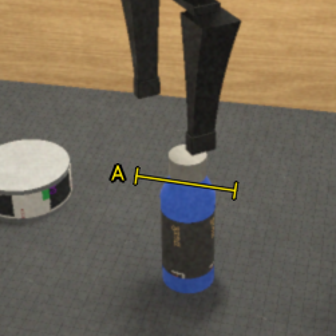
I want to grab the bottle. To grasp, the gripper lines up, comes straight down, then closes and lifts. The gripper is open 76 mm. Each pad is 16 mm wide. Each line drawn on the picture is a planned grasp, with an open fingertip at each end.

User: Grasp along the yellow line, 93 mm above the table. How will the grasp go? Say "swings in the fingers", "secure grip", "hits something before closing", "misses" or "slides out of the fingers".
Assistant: secure grip
